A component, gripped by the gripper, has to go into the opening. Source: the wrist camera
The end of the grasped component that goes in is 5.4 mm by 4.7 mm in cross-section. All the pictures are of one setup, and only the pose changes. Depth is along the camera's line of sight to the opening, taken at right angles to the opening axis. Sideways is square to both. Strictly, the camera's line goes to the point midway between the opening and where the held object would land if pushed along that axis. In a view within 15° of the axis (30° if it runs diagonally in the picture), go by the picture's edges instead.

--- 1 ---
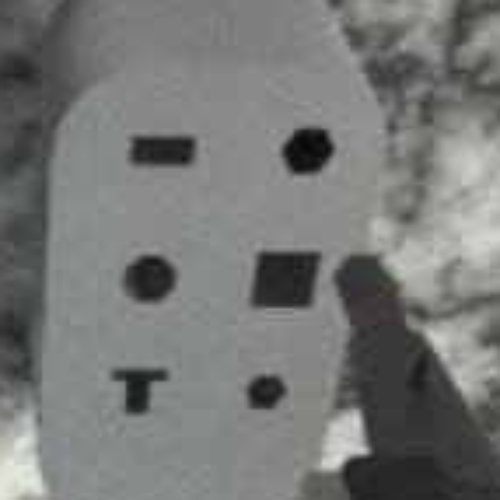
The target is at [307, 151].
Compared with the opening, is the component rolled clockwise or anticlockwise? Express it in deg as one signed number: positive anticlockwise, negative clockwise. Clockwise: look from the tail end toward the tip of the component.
0

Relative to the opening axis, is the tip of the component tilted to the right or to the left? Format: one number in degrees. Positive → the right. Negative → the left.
0

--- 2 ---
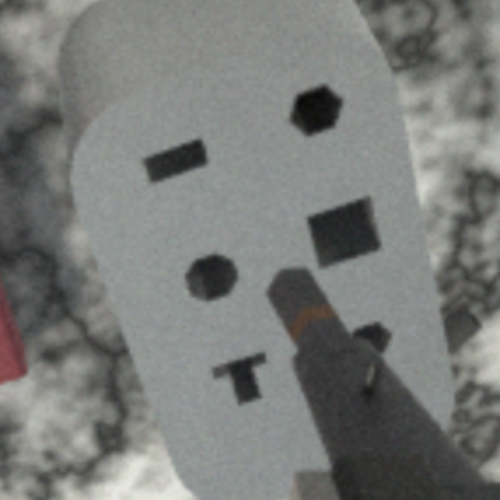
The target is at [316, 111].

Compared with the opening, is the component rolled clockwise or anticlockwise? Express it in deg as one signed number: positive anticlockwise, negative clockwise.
-17

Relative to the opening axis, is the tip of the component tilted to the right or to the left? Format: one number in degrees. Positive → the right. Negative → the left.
-7

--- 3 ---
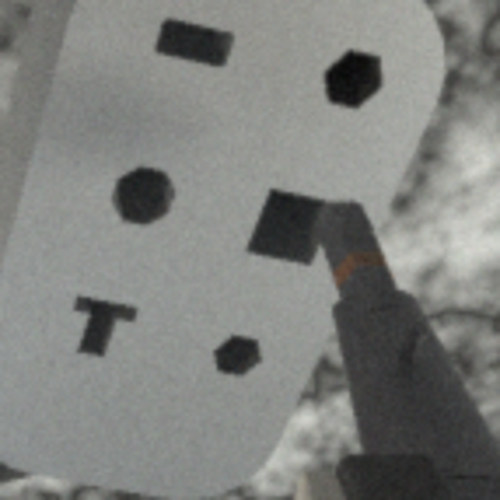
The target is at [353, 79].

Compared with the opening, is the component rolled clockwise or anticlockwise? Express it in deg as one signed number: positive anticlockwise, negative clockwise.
15

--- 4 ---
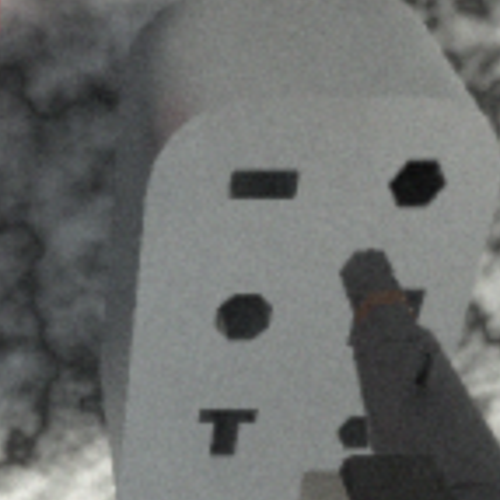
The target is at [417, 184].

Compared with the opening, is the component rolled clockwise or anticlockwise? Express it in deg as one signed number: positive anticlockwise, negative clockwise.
2

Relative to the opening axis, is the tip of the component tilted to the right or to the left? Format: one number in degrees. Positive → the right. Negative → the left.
1

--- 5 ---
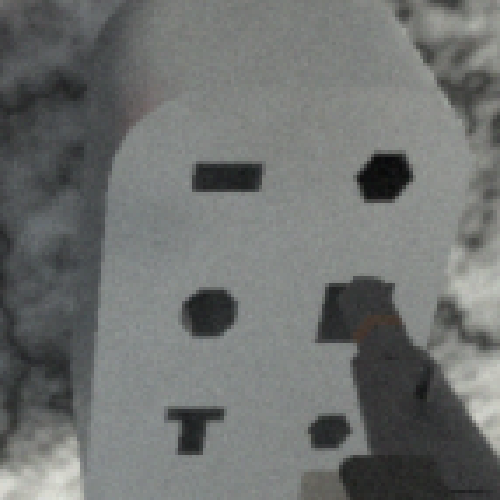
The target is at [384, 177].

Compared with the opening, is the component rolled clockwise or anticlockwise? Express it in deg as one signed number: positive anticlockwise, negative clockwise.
0

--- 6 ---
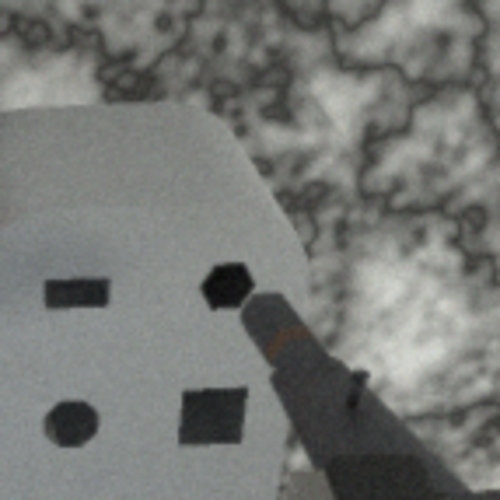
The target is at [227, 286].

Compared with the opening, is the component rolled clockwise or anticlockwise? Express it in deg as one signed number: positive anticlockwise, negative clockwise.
-1

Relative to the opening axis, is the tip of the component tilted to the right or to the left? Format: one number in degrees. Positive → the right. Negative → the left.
-5
